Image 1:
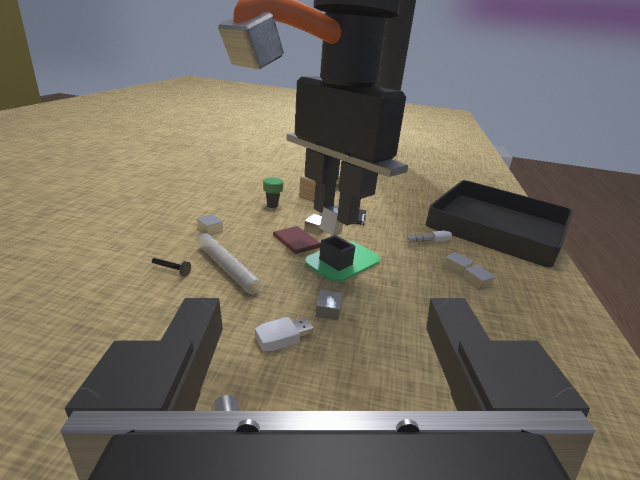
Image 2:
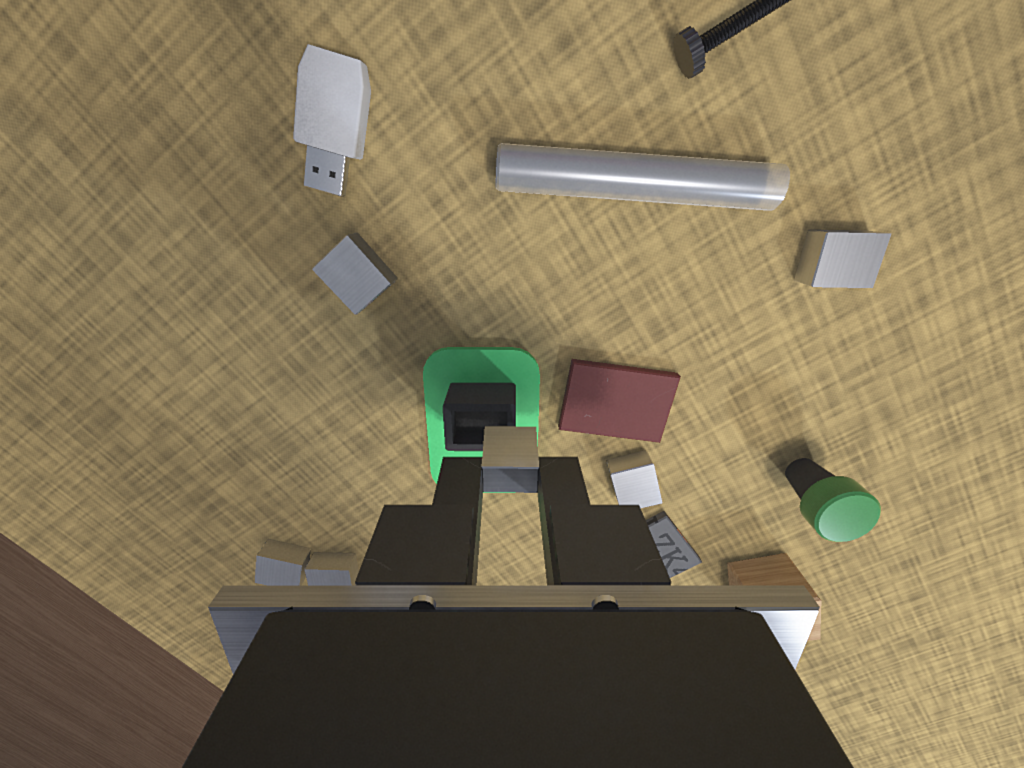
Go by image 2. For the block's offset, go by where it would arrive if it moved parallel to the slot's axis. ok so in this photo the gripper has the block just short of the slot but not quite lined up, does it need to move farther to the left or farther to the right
farther to the left

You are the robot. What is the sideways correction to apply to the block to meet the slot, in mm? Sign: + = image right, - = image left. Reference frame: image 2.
-10.9 mm

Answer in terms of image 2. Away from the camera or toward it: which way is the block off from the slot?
toward

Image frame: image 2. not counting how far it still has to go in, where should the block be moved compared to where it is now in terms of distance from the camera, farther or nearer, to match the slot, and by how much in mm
farther, 1.0 mm

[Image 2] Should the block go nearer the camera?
No

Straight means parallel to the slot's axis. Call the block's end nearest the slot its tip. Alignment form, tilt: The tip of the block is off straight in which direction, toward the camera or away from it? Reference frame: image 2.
The tip is off straight by 9° toward the camera.
